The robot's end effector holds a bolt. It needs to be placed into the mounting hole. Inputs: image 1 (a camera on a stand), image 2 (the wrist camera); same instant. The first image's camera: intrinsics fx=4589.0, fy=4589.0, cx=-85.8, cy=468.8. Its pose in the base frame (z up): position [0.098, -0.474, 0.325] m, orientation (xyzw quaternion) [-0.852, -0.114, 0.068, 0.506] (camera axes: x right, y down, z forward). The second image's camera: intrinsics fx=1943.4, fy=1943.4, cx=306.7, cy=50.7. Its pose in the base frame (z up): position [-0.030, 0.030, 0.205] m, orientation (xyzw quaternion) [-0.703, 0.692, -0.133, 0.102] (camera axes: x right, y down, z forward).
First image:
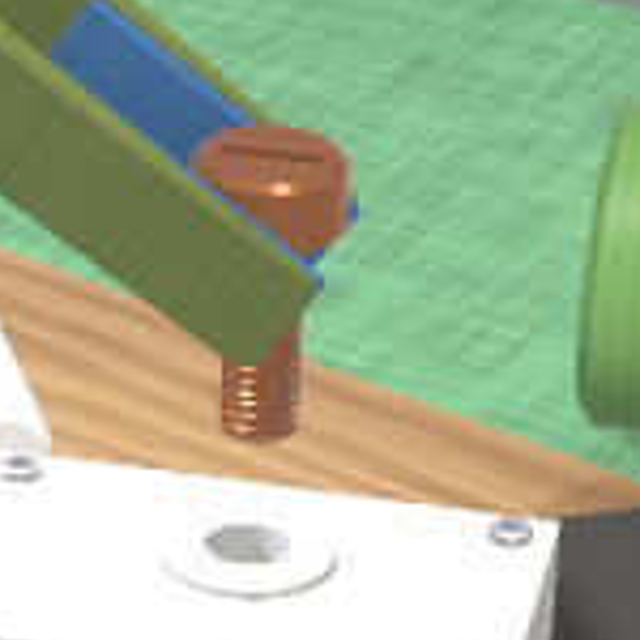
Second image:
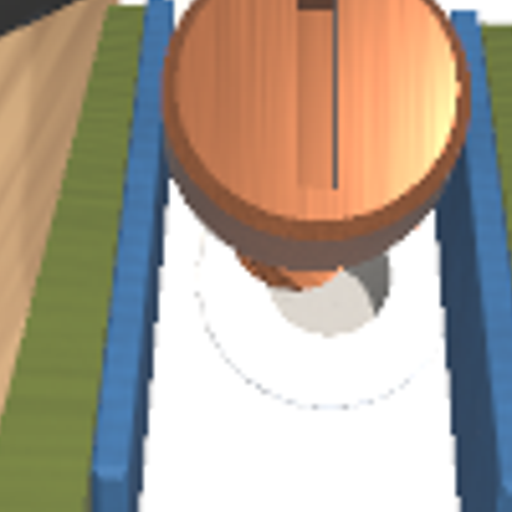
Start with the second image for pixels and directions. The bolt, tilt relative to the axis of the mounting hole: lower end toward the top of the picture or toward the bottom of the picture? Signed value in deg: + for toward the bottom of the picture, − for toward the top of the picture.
0.0
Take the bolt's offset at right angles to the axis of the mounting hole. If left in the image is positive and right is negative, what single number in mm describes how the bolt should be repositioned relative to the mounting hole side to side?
-3.6 mm
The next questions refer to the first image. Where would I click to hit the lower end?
(258, 425)
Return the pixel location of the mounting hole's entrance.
(248, 544)
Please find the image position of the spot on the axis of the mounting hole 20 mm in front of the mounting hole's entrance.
(253, 402)
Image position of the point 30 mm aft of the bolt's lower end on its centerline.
(267, 208)
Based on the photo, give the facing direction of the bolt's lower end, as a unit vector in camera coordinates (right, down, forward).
[0.00, 0.88, 0.48]
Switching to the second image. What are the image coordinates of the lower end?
(293, 231)
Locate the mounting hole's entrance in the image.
(328, 274)
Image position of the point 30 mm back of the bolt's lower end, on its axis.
(311, 119)
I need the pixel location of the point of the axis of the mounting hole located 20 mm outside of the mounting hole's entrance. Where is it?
(343, 216)
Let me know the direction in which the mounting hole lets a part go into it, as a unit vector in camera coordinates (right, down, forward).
[-0.05, 0.33, 0.94]
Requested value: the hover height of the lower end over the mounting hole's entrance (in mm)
14.9 mm
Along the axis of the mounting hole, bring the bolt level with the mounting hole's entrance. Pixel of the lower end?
(286, 273)
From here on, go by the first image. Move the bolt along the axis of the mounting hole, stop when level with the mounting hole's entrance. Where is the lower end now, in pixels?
(254, 530)
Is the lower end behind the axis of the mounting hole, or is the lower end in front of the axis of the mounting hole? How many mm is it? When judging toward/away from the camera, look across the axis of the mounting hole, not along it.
Behind, 3.6 mm
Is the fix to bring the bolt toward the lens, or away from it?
Toward the lens, 3.6 mm.
